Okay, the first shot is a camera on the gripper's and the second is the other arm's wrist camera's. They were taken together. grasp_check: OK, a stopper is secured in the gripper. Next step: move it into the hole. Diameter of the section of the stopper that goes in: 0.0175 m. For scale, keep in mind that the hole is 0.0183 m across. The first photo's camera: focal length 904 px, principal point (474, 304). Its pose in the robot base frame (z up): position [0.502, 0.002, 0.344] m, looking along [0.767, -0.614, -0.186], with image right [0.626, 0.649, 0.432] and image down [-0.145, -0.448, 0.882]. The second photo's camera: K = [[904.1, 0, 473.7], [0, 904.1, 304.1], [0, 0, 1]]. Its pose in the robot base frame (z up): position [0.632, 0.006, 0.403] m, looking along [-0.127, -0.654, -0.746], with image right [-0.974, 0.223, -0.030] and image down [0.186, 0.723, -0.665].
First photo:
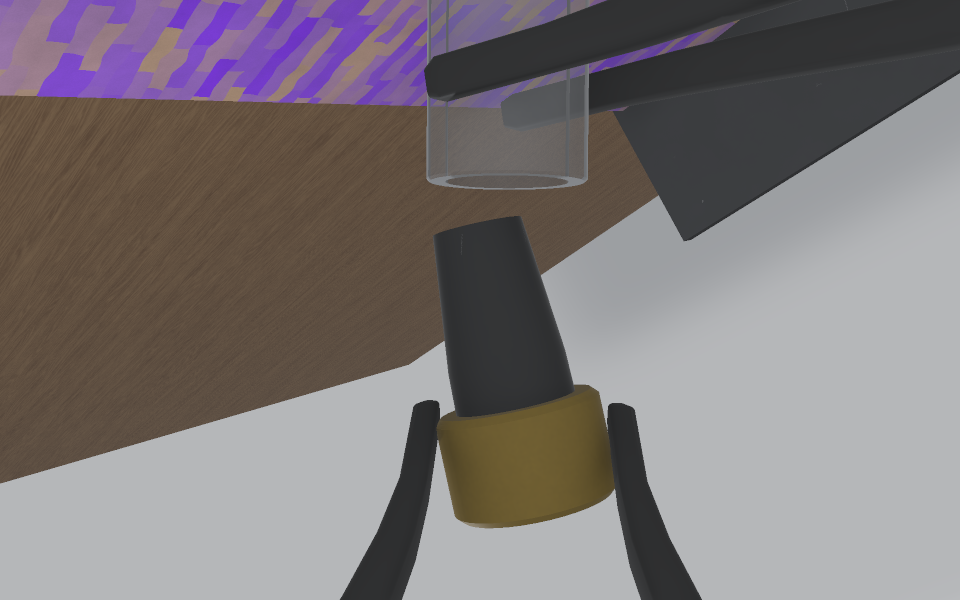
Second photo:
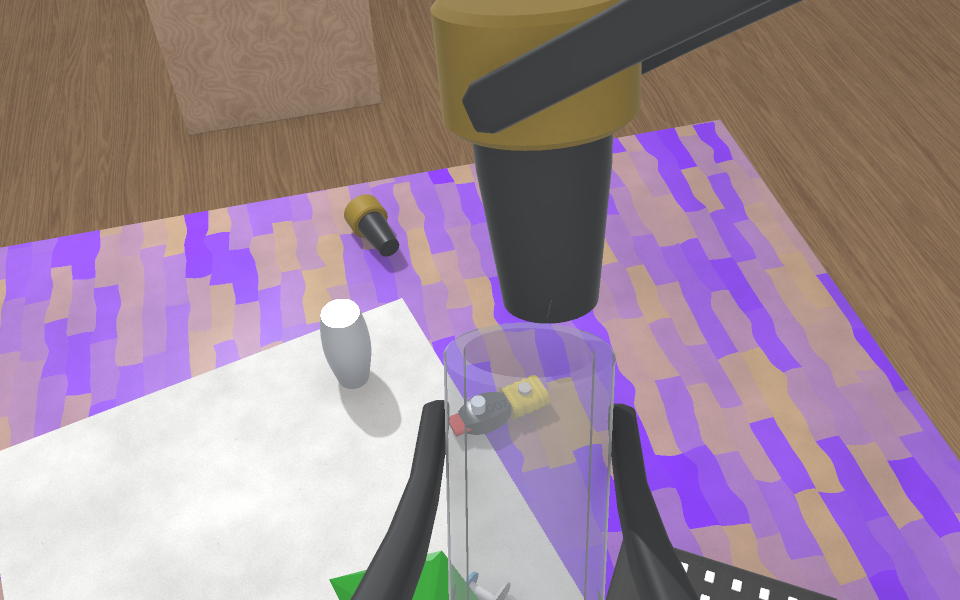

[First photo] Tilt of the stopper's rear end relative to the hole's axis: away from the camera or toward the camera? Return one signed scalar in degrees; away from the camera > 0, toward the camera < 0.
-1
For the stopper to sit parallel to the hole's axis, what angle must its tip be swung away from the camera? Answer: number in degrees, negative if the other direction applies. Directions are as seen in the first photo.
-1
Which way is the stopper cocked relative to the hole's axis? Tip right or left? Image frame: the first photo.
left
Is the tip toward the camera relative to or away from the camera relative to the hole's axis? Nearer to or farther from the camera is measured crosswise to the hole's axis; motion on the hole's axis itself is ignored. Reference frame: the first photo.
toward
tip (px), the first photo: (477, 226)
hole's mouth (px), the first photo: (506, 182)
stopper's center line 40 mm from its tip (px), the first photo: (535, 492)
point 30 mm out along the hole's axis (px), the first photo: (505, 383)
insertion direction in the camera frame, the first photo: [0.01, -1.00, -0.03]
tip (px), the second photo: (550, 297)
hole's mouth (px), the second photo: (529, 351)
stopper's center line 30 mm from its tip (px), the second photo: (539, 88)
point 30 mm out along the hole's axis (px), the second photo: (531, 133)
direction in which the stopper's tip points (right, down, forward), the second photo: [0.09, 0.85, 0.52]
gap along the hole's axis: 7 mm
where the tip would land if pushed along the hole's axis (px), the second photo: (549, 342)
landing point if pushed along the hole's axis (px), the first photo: (477, 181)
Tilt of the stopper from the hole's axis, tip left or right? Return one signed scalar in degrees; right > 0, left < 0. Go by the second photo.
4
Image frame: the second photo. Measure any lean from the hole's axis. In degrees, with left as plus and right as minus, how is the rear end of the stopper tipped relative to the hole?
+4°
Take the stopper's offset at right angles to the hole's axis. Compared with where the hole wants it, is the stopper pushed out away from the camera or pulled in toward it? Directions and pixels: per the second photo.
Pushed out
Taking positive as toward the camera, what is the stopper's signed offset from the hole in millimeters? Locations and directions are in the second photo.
-4 mm
